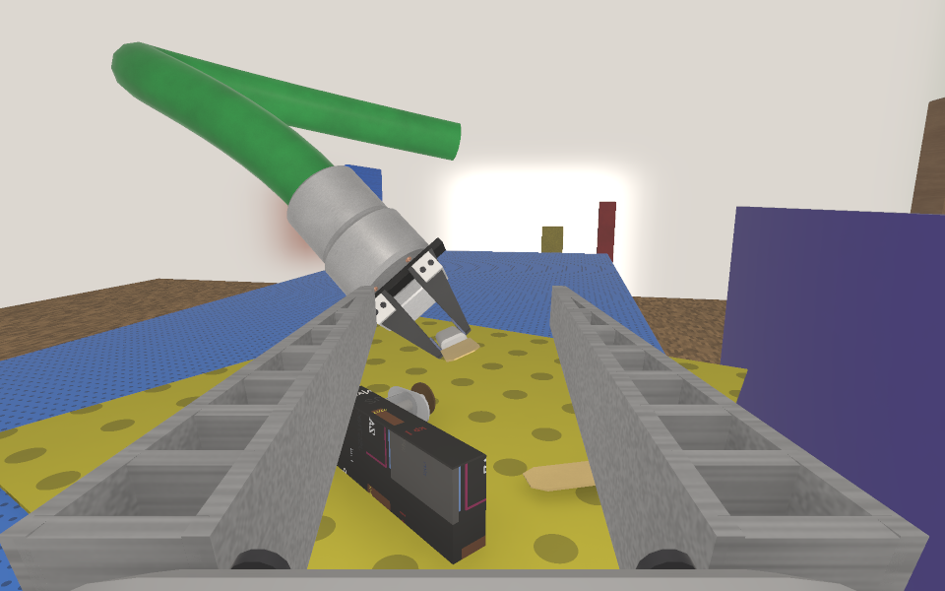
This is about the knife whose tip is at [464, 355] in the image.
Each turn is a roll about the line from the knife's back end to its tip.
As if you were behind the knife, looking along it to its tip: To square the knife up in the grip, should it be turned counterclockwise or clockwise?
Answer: clockwise
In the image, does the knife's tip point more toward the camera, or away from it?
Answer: toward
